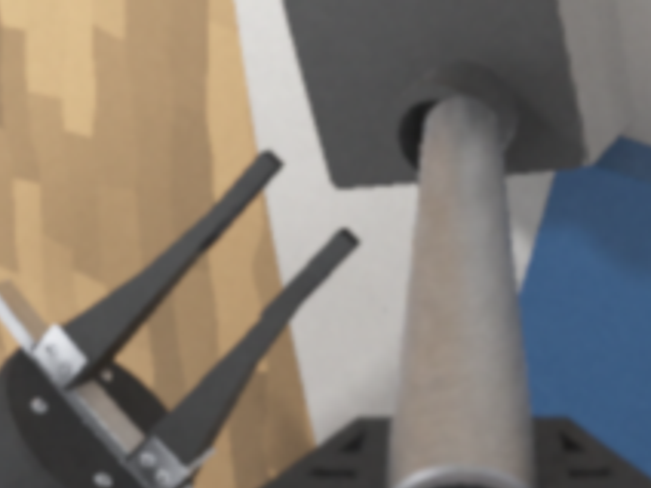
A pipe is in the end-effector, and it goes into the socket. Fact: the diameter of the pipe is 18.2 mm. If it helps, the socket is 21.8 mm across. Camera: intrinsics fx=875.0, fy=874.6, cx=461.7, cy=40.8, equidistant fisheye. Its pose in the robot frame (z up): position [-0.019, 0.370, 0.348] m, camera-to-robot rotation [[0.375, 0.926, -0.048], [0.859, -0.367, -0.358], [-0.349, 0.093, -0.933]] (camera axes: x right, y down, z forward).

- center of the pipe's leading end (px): (462, 131)
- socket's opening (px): (437, 140)
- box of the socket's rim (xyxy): [398, 99, 478, 180]
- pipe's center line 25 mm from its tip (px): (462, 172)
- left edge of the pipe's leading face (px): (424, 131)
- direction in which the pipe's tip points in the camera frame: [0.00, -0.26, 0.97]
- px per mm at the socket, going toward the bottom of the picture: 3.7
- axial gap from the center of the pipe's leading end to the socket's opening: 4.2 mm
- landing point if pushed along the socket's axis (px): (467, 125)
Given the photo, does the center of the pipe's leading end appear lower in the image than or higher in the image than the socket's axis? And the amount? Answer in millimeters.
5.0 mm higher
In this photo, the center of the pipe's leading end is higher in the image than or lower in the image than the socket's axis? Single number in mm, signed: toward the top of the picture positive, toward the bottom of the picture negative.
5.0
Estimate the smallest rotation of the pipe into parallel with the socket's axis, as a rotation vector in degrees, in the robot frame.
[17, -8, -3]
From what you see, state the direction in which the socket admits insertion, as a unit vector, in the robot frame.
[-0.16, 0.04, -0.99]
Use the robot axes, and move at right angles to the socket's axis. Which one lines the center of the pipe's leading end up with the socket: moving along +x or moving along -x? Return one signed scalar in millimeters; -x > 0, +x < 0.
-0.8
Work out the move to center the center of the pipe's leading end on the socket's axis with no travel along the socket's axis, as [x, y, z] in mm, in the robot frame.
[0.8, -9.3, -0.5]
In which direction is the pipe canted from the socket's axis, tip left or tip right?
left
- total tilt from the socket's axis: 18.5°
